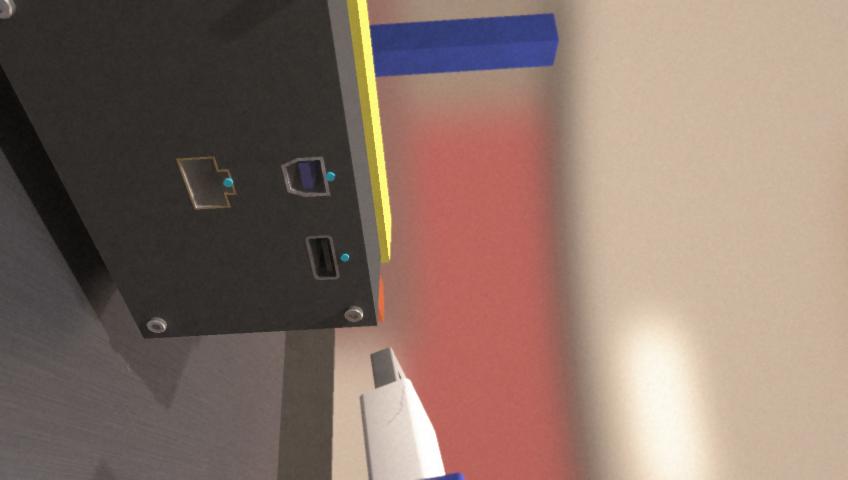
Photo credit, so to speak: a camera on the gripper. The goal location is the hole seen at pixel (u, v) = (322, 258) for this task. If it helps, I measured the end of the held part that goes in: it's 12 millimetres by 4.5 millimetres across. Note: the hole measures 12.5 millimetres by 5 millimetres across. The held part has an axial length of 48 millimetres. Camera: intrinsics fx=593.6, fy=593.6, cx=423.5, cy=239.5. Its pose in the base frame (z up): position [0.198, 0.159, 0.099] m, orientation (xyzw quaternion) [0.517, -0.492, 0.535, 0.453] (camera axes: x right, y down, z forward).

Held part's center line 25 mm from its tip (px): [408, 471]
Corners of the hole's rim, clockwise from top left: [307, 238], [329, 237], [337, 277], [316, 278]
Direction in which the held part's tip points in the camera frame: [-0.17, -0.51, 0.84]
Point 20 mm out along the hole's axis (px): [312, 319]
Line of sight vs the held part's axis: 44.0 degrees
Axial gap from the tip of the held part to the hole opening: 29.5 mm
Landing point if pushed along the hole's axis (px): [392, 273]
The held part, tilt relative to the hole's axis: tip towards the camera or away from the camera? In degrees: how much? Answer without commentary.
Away, 8.5 degrees
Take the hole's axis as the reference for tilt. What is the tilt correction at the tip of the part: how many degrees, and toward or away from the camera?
8.5° toward the camera
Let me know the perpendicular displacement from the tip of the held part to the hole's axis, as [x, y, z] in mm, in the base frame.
[4.4, 4.4, -16.2]
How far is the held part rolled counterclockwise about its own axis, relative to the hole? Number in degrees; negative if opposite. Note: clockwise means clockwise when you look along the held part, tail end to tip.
14.2
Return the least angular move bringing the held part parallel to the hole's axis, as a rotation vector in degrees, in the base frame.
[-6, -6, 7]
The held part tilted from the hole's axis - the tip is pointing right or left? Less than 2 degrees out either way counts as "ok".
Left
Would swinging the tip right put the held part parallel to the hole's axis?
Yes
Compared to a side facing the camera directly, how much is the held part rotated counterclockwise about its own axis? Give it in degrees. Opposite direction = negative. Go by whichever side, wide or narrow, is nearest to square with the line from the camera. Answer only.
12.3
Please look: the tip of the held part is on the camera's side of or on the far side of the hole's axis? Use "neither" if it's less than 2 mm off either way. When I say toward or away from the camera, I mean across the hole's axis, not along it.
Far side
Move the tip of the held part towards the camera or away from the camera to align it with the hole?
Towards
